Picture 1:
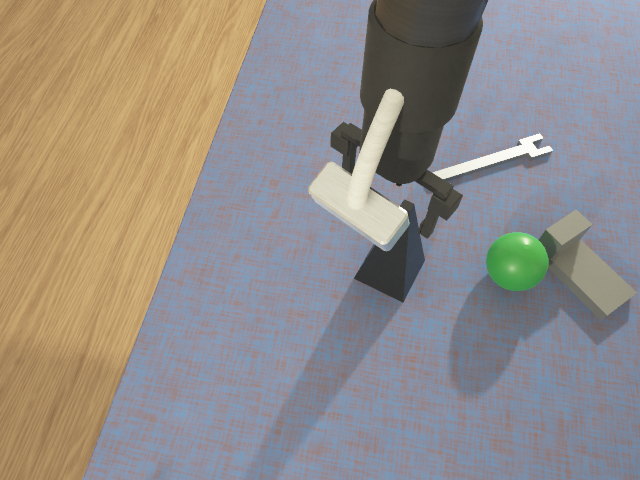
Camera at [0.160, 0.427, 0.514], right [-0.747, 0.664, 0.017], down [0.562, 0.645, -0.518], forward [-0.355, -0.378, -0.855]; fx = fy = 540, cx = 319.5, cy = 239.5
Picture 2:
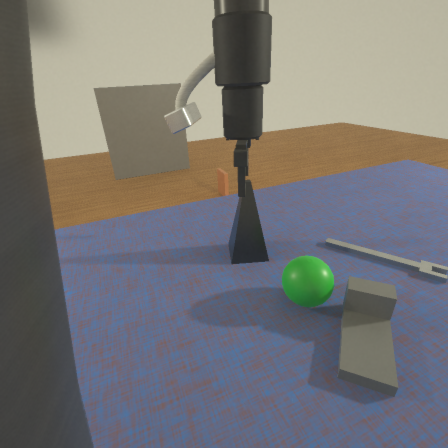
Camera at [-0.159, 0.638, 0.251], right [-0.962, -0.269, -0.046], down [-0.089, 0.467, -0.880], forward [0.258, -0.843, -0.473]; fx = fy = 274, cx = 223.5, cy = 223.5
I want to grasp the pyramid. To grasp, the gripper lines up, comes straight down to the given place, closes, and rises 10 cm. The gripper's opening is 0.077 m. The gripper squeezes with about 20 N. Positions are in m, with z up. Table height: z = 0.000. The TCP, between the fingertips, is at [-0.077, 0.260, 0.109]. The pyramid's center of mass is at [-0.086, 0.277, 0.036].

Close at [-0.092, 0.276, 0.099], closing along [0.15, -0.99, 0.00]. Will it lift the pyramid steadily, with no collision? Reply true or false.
true
